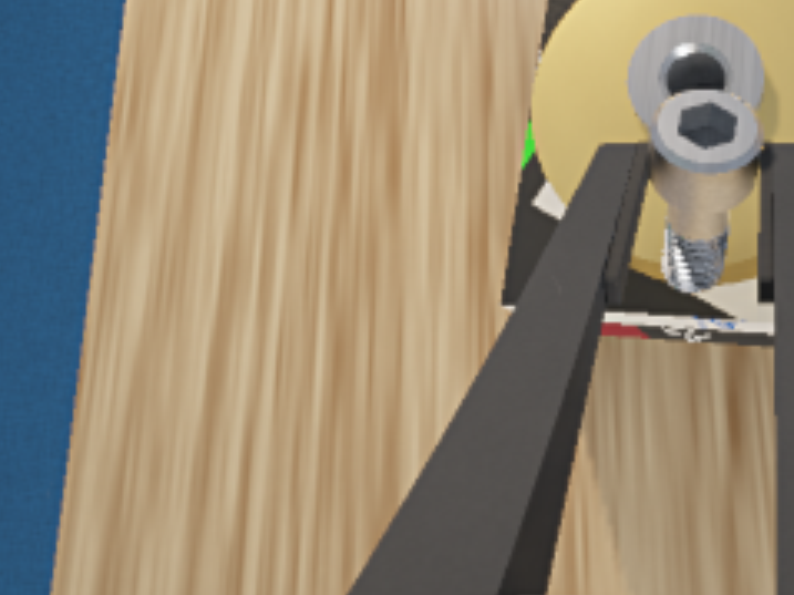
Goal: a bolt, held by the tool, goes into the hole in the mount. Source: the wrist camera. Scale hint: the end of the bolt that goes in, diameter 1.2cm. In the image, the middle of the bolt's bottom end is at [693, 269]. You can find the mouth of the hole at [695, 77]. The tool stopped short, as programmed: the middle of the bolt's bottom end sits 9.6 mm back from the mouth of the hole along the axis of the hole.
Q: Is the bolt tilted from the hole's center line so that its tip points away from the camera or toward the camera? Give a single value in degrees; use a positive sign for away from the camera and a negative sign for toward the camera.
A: -20

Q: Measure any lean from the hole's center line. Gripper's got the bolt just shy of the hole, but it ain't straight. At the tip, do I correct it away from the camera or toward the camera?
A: Away

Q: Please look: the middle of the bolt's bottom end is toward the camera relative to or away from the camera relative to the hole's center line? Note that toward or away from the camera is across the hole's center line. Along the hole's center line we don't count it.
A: Toward

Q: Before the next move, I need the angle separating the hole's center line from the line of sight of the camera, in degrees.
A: 23

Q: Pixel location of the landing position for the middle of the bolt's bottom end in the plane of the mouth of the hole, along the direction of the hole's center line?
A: [697, 277]

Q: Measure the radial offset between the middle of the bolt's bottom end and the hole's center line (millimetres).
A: 45
